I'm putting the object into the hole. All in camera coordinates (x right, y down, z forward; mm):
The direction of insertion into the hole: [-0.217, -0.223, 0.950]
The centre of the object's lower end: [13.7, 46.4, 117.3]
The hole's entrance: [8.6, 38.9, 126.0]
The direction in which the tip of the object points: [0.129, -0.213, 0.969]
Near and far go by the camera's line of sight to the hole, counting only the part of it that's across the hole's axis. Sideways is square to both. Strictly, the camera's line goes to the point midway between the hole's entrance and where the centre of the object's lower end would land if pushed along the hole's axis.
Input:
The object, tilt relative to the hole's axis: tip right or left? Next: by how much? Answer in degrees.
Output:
Right, 17 degrees

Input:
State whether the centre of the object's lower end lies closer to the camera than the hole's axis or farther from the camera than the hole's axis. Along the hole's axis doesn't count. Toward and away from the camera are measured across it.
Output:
Farther

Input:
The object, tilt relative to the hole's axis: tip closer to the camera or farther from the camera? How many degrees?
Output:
Farther, 10 degrees
